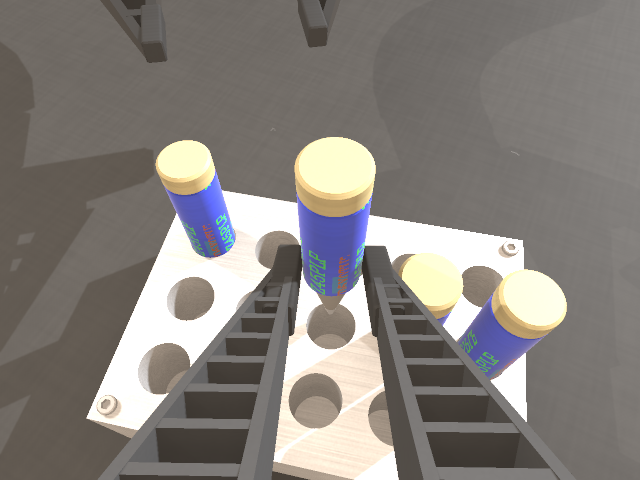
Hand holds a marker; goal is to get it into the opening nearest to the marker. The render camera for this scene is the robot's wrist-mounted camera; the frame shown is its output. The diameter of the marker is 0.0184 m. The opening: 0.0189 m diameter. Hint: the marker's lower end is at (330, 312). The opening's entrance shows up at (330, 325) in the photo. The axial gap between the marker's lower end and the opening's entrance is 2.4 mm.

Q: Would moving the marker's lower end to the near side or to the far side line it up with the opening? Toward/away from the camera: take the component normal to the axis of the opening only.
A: Near side

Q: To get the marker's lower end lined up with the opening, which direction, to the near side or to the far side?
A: Near side

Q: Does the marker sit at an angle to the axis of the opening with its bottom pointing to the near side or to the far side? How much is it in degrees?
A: 0°

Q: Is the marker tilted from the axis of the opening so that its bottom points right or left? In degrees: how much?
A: 0°
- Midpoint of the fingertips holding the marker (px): (332, 257)
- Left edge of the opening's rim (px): (306, 324)
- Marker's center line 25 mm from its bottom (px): (331, 283)
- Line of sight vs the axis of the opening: 21°
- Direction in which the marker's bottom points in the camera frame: [0.01, 0.52, 0.85]
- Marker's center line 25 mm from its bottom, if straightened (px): (331, 283)
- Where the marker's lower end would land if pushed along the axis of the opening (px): (330, 314)
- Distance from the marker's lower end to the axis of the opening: 4 mm
